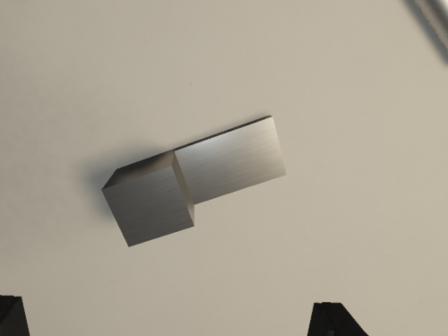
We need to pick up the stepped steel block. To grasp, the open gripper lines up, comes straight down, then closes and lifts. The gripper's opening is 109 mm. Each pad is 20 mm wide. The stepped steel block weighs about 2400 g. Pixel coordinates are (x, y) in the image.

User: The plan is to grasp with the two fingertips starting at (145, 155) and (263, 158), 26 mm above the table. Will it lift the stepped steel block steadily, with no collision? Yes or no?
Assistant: No
